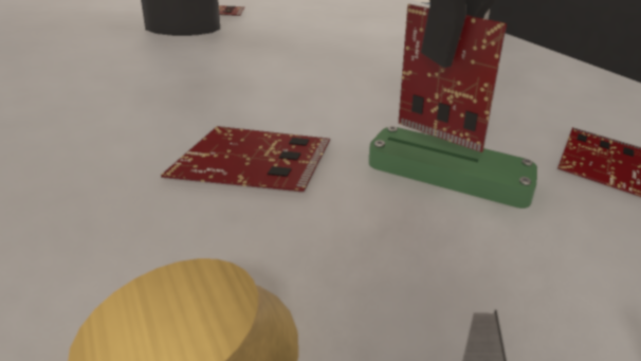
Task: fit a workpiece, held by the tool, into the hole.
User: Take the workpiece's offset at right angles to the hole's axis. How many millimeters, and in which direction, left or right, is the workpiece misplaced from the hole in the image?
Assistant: 2.5 mm, right
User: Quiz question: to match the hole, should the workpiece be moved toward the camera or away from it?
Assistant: Away from it
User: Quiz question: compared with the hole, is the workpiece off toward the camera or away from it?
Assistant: Toward it
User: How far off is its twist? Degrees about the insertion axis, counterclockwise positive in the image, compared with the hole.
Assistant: -11
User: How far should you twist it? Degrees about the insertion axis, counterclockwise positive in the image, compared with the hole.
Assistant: +11
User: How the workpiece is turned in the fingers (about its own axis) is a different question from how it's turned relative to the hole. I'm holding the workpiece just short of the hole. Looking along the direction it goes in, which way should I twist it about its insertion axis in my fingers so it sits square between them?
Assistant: Clockwise
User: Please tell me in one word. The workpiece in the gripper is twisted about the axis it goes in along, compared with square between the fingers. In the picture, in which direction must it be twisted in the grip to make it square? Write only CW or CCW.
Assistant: CW
